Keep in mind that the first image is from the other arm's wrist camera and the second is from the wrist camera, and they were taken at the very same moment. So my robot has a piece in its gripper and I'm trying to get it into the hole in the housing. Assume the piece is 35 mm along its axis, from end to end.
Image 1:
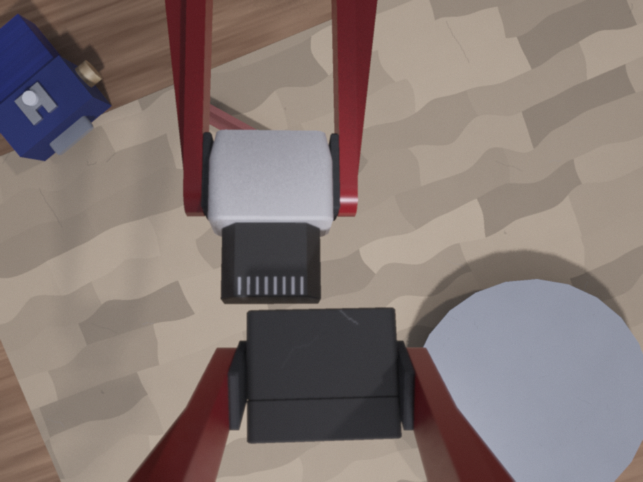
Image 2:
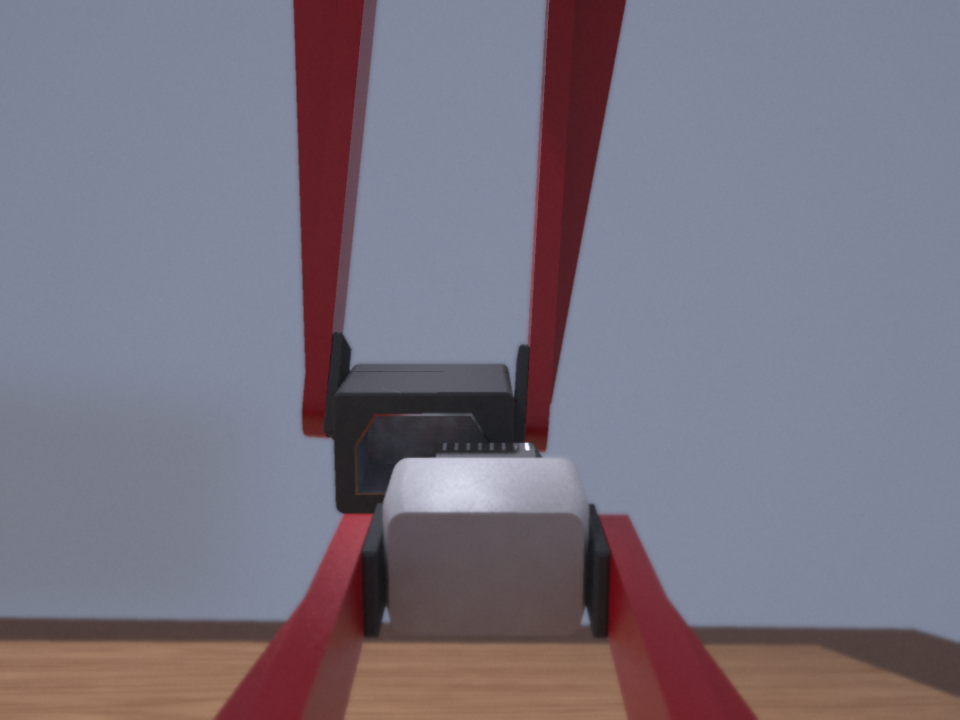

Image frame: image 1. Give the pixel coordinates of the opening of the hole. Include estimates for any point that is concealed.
[318, 313]

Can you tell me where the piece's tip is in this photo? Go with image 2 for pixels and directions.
[485, 480]

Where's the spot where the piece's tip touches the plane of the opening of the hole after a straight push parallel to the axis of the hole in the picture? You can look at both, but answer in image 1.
[271, 315]

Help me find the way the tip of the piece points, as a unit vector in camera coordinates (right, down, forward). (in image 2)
[0.01, -0.20, 0.98]

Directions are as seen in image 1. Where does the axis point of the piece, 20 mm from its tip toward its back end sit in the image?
[271, 207]

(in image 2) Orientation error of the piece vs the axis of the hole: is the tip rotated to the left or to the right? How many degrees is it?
Right, 1 degree

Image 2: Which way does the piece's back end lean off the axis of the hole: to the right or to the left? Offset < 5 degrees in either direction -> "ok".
ok

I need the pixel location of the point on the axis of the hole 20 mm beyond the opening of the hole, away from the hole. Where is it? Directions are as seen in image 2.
[416, 496]

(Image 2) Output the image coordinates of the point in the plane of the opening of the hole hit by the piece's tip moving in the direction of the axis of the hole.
[485, 474]

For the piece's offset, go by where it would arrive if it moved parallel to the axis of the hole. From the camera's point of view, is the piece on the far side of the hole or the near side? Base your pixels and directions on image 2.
The far side

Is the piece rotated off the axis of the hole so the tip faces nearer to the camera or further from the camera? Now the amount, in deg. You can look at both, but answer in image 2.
Nearer, 1 degree

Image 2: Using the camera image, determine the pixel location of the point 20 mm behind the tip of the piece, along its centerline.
[485, 528]

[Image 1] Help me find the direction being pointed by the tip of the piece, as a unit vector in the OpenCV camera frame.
[0.01, 0.98, -0.22]

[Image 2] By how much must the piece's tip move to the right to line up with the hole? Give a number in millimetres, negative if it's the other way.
-9.9

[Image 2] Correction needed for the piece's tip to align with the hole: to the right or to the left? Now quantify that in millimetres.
Left, 9.9 mm

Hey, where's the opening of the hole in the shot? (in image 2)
[423, 454]

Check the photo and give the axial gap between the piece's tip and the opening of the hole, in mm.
3.2 mm

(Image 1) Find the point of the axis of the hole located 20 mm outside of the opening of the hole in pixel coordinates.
[316, 217]

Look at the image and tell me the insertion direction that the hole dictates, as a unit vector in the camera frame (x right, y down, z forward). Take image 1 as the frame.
[0.03, 0.98, -0.21]

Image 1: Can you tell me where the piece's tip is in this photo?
[271, 300]

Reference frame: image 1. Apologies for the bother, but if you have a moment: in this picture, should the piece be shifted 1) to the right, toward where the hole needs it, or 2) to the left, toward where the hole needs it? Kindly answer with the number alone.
1

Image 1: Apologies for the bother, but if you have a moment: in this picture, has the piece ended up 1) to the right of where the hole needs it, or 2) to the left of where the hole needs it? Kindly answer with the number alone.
2

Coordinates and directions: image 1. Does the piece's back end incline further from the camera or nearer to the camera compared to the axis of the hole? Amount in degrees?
Further, 1 degree
